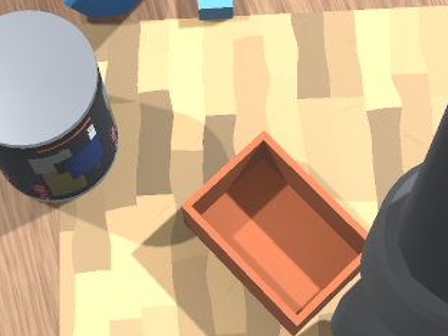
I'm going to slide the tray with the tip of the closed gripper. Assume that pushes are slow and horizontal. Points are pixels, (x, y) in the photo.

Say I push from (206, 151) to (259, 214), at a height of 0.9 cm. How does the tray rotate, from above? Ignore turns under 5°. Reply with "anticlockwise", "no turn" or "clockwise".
no turn
